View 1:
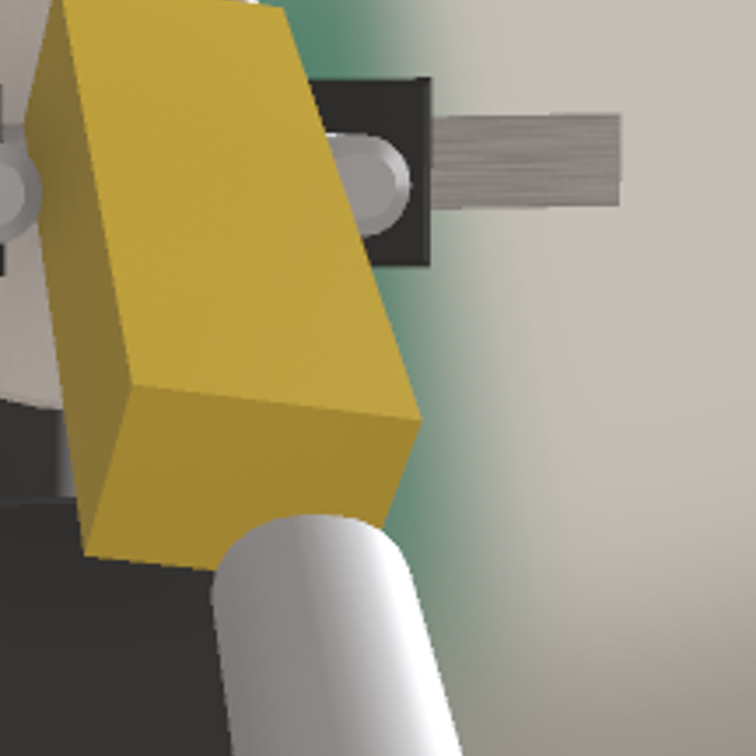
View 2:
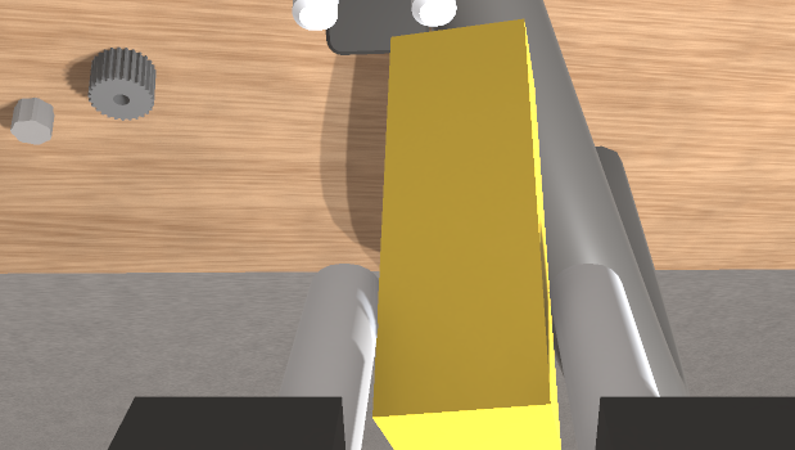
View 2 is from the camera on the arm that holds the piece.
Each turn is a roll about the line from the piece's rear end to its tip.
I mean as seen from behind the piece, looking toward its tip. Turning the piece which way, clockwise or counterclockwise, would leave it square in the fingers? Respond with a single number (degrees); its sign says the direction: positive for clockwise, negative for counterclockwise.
10.1
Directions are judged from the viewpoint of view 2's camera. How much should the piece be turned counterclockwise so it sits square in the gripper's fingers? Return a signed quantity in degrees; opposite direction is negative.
-10.1
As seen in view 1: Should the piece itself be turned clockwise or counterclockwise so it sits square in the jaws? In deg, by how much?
Counterclockwise, 10.1°
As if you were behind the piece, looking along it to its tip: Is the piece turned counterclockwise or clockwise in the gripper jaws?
Counterclockwise
